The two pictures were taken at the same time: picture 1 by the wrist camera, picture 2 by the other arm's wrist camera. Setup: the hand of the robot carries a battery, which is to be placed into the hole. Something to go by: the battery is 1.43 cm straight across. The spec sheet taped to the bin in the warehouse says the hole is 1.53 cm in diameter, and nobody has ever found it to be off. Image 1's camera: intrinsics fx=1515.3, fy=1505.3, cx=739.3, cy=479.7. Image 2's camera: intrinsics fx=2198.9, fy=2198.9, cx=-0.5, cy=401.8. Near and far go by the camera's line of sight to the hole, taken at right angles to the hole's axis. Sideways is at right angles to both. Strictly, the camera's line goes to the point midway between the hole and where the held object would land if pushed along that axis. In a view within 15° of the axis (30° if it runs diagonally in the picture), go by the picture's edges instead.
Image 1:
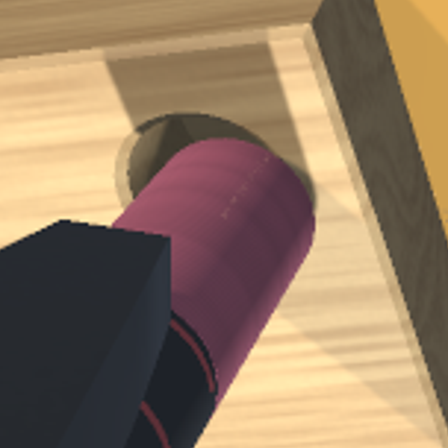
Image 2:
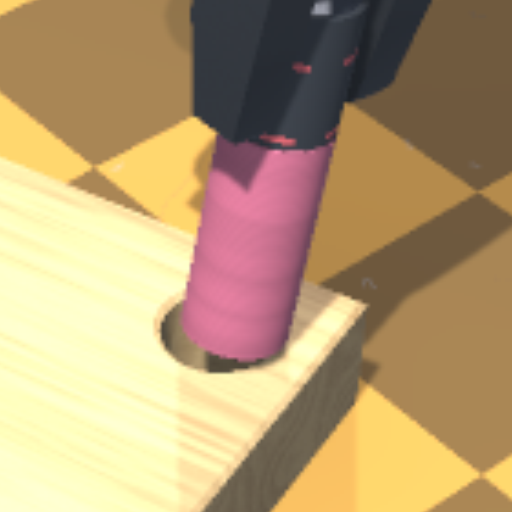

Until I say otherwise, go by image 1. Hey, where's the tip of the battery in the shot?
(236, 212)
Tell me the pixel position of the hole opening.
(209, 196)
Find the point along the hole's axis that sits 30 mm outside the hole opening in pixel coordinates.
(100, 399)
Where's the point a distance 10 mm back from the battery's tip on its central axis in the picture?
(205, 255)
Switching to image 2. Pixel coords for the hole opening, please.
(218, 327)
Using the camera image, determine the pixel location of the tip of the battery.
(234, 328)
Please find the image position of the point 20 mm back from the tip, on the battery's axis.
(262, 200)
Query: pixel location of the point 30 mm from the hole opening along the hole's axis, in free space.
(226, 149)
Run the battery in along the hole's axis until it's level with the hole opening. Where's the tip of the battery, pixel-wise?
(233, 339)
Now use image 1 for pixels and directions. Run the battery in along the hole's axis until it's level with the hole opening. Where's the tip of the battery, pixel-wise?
(242, 200)
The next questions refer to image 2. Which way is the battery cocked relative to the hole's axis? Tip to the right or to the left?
Left
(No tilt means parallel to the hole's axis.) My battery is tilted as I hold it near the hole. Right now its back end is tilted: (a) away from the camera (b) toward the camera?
a
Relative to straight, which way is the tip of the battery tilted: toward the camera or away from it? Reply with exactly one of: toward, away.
toward
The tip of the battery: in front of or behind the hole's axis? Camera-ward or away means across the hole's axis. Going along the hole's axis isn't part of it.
In front
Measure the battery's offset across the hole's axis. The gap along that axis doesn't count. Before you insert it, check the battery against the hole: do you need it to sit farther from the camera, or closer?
Farther
